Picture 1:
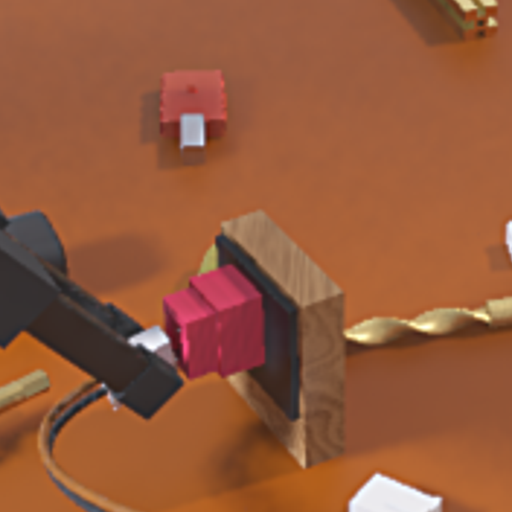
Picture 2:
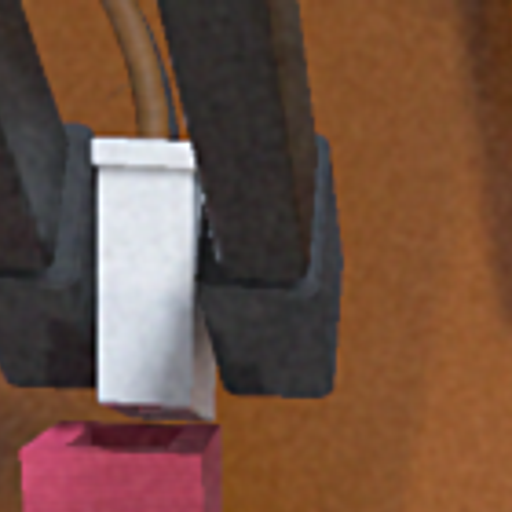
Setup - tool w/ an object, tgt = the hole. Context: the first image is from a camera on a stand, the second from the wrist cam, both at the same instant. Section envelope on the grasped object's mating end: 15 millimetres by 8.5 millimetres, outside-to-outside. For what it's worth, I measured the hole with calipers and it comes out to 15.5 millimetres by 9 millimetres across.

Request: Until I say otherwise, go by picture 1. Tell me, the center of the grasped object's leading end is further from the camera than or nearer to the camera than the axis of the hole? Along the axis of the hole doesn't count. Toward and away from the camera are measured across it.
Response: Further
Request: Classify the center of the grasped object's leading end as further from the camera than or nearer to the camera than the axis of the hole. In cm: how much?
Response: Further, 0.50 cm
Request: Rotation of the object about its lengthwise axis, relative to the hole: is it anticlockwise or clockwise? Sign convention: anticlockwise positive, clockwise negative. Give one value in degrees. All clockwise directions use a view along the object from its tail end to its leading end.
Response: -4
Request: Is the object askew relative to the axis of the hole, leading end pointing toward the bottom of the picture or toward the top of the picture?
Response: Up
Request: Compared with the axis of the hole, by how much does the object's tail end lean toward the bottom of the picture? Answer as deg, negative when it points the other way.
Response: 8
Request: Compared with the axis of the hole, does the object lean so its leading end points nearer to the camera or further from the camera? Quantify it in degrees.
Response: Nearer, 8 degrees
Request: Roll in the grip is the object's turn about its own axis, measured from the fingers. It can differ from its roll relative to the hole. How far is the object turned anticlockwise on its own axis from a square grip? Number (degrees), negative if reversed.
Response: 1
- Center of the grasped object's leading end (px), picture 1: (168, 349)
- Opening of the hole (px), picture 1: (176, 339)
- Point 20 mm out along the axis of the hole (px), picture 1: (117, 359)
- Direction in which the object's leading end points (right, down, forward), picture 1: [0.85, -0.47, 0.23]
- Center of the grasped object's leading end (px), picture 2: (158, 413)
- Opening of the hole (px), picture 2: (127, 436)
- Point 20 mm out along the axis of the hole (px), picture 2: (118, 207)
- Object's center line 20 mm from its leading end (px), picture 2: (160, 194)
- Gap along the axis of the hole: 0.16 cm
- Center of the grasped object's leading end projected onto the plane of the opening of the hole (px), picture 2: (159, 431)
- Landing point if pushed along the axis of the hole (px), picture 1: (173, 347)
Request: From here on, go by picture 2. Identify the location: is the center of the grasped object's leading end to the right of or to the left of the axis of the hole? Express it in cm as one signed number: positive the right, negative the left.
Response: 0.30
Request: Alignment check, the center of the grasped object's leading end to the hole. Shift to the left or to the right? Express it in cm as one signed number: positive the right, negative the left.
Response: -0.30
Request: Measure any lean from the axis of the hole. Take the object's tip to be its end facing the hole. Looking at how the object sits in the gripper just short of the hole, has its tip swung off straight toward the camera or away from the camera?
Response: Its tip has swung 11° toward the camera.
